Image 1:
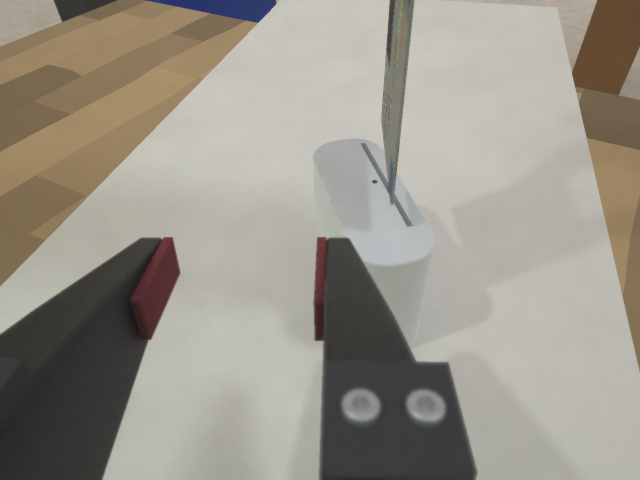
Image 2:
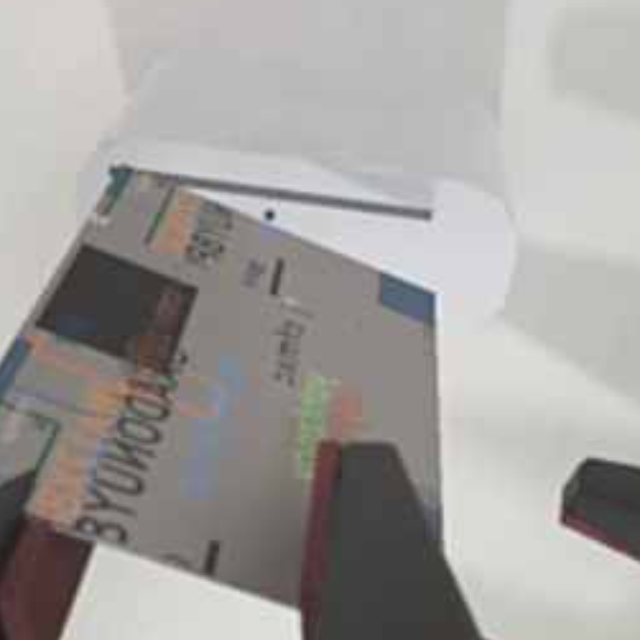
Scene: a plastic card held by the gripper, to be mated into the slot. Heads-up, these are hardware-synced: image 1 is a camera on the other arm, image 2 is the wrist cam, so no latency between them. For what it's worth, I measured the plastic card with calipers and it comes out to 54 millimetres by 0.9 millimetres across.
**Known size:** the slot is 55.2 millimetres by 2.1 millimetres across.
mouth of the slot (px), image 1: (384, 180)
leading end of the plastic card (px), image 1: (386, 158)
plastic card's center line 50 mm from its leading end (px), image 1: (398, 16)
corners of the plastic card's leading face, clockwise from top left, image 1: (381, 122), (383, 122), (392, 202), (390, 202)
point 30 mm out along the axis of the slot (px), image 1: (389, 110)
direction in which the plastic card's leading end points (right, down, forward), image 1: [0.03, 0.72, 0.69]
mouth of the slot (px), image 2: (271, 193)
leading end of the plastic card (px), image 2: (282, 231)
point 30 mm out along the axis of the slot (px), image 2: (250, 268)
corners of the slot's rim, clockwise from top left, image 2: (109, 164), (431, 210), (429, 221), (109, 176)
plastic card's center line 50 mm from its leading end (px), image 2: (244, 389)
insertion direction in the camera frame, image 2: [0.02, -0.55, 0.83]
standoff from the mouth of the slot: 12.6 mm
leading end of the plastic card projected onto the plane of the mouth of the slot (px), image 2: (289, 202)
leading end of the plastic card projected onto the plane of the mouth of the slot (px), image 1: (384, 185)
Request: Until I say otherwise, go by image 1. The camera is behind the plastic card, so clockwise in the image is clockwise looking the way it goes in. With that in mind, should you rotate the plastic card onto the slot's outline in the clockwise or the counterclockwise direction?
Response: Rotate it in the counterclockwise direction.
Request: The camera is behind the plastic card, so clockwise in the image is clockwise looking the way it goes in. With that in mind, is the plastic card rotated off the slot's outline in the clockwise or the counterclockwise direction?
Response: It's rotated off in the clockwise direction.
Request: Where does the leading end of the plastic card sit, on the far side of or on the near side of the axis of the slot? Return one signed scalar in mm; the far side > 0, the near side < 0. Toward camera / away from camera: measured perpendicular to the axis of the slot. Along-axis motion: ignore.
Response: -3.3
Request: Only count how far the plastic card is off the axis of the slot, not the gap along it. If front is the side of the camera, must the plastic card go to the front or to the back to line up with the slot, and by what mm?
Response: To the back, 3.3 mm.
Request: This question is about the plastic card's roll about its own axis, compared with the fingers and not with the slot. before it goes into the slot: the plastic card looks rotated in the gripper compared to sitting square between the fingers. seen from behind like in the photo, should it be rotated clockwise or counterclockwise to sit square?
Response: counterclockwise
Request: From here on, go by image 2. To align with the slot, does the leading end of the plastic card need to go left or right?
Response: left
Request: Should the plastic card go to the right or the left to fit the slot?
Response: It should go to the left.
